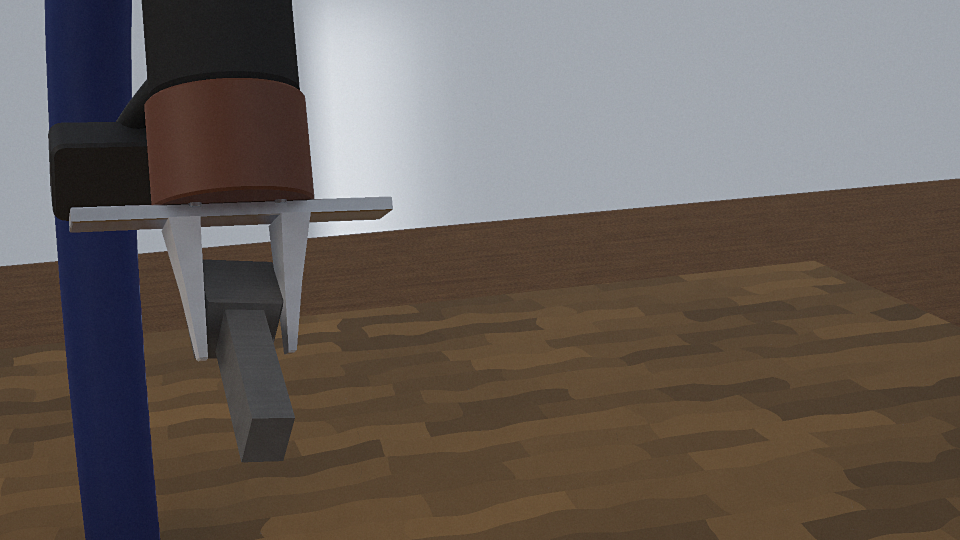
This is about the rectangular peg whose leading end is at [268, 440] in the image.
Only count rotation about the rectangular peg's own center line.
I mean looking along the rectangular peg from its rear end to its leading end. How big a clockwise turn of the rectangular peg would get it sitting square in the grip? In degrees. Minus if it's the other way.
6

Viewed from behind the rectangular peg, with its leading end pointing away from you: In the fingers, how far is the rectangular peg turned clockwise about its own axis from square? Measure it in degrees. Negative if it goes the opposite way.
-6

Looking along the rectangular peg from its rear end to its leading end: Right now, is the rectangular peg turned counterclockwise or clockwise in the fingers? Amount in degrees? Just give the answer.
counterclockwise, 6°
